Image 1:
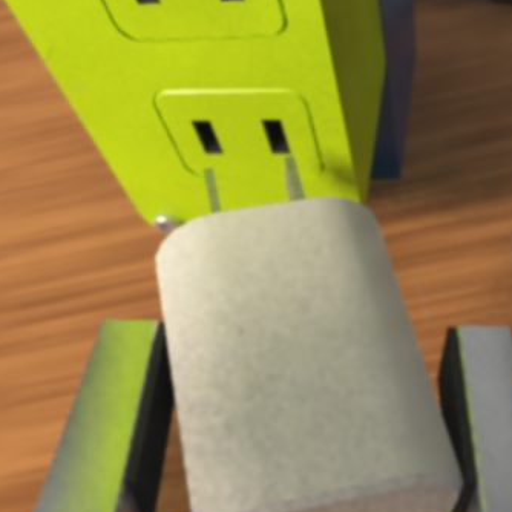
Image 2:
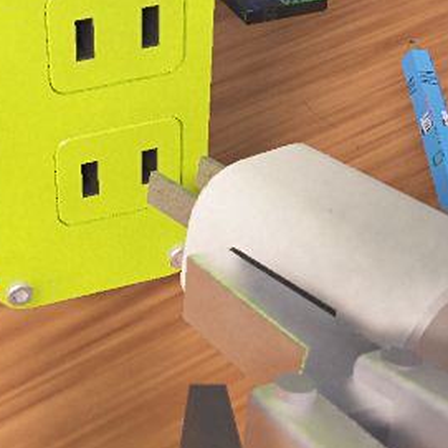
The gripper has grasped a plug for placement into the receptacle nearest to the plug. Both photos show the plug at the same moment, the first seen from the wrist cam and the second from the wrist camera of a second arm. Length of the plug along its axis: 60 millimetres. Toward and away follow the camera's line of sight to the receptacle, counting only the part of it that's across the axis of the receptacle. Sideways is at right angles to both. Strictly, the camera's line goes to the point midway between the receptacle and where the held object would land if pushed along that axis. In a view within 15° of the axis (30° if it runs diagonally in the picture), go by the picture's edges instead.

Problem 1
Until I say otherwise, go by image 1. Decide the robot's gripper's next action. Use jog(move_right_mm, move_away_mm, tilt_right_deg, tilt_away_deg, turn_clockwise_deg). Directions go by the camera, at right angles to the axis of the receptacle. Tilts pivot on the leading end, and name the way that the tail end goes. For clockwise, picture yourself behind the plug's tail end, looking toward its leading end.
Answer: jog(-2.7, 8.4, -19, 10, -10)
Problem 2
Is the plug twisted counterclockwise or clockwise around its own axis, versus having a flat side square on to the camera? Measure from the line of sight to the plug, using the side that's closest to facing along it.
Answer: Clockwise
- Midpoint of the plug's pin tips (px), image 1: (250, 175)
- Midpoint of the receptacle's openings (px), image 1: (241, 137)
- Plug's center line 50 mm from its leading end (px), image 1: (316, 461)
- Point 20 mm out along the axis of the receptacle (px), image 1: (219, 230)
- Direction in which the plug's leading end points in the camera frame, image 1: [-0.23, -0.85, 0.46]
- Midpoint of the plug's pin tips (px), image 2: (174, 177)
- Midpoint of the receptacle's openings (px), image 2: (120, 173)
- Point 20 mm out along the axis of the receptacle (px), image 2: (156, 230)
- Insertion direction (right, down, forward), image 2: [-0.24, -0.55, 0.80]
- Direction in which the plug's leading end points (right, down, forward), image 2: [-0.57, -0.42, 0.70]
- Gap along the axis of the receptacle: 14 mm
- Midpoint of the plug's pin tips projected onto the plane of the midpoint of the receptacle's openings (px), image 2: (148, 139)
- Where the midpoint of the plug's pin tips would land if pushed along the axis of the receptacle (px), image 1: (265, 109)
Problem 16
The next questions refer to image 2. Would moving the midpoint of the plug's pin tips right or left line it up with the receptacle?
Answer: Left
